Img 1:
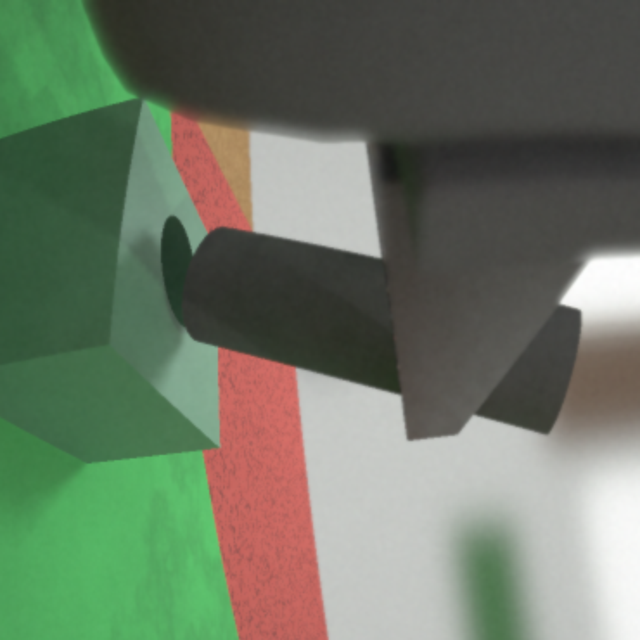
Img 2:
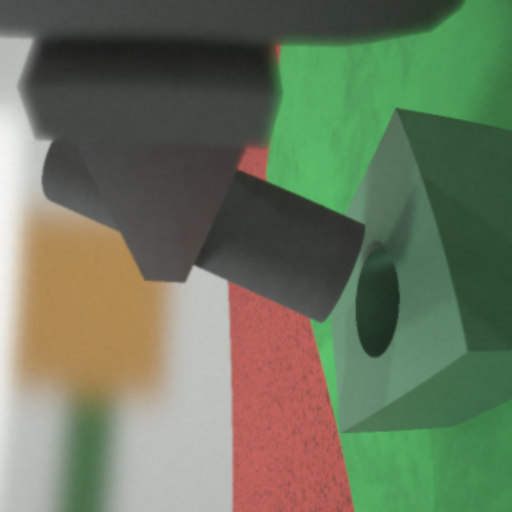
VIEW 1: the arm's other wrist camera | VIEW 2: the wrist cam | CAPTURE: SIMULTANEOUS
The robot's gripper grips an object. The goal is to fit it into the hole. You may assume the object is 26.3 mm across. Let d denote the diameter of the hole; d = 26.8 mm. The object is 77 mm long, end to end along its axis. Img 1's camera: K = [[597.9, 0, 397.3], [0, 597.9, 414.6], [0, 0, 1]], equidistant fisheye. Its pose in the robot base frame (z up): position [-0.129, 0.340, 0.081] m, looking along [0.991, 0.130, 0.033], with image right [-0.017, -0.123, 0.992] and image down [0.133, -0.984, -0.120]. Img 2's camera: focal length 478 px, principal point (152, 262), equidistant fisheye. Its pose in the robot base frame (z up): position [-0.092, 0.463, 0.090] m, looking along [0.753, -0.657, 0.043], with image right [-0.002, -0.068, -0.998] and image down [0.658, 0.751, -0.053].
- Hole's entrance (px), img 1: (180, 271)
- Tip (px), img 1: (213, 284)
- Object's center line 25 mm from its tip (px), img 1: (317, 308)
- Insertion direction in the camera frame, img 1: [-0.99, 0.12, -0.03]
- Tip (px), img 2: (342, 273)
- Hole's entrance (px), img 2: (375, 303)
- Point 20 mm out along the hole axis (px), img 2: (299, 300)
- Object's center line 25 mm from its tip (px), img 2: (250, 232)
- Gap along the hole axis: 8.9 mm
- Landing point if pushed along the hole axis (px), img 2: (374, 275)
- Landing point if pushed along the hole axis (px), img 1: (176, 290)
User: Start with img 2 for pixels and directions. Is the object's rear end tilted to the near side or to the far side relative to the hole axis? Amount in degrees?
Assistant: 11 degrees to the far side
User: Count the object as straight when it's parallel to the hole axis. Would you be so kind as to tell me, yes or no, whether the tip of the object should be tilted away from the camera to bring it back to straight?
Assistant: Yes
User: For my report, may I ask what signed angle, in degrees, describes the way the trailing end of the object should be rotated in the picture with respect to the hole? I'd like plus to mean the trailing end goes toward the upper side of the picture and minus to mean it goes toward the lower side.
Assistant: -21°
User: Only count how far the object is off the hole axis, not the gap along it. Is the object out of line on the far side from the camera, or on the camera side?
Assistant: On the far side from the camera, 1.3 mm.
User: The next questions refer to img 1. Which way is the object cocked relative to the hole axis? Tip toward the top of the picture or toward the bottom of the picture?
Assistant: Up
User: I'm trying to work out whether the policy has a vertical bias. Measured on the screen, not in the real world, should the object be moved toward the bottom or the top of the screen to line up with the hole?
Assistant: Top
